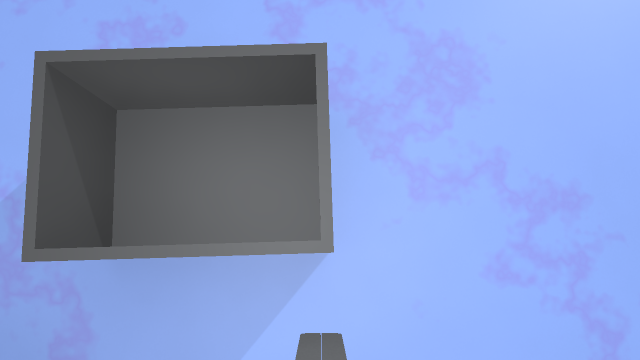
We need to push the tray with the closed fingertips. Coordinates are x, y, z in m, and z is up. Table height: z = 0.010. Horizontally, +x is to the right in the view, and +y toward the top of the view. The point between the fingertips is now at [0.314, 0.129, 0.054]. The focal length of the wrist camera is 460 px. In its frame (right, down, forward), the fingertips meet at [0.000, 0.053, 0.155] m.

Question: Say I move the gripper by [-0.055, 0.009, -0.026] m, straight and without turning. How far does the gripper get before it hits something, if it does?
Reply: All the way

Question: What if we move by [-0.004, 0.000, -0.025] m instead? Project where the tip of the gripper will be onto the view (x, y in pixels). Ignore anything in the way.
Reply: [311, 324]

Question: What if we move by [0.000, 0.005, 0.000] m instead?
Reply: [321, 322]
